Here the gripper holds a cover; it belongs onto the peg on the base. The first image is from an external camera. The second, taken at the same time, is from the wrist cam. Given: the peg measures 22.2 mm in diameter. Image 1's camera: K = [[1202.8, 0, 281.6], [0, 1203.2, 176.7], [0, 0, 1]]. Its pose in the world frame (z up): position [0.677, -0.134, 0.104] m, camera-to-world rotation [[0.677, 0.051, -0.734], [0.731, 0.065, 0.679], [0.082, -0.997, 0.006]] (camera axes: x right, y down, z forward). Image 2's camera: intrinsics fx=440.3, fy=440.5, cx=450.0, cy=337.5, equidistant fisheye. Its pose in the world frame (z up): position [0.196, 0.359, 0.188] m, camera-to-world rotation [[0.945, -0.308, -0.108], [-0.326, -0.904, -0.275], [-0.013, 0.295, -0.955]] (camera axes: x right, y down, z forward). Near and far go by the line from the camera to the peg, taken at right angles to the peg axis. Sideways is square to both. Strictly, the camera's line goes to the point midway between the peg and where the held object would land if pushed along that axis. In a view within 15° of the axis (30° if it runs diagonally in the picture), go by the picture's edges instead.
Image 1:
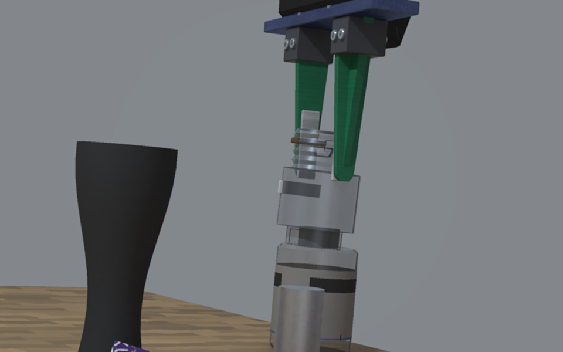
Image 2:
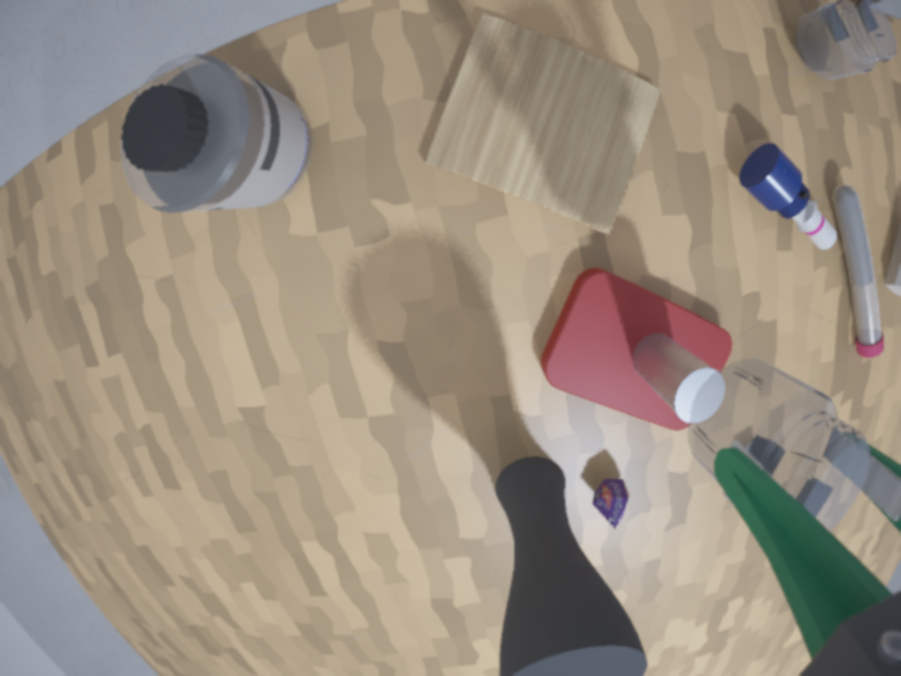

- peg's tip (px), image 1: (301, 287)
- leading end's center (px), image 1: (312, 246)
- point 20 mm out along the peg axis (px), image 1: (305, 246)
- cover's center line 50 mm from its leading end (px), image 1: (325, 144)
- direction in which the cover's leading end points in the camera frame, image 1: [-0.12, 0.99, -0.02]
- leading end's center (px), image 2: (724, 406)
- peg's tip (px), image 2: (700, 396)
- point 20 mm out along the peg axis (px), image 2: (727, 420)
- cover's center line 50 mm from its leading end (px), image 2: (821, 483)
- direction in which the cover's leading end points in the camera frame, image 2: [0.01, -0.25, 0.97]
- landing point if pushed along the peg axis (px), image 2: (697, 383)
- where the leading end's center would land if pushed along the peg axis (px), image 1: (309, 287)

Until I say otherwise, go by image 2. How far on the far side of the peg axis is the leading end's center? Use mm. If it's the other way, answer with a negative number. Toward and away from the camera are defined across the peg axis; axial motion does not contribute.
-5.5

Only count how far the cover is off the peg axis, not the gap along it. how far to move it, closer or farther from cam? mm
farther, 5.5 mm

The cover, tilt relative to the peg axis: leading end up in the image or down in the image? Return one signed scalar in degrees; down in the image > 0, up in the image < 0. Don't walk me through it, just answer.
2

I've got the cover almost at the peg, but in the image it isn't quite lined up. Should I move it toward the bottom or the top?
bottom

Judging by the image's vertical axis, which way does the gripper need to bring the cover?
Down

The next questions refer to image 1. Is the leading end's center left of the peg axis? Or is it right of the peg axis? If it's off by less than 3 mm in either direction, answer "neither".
right

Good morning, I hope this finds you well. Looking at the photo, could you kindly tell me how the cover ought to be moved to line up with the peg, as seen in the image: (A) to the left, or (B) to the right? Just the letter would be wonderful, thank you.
A
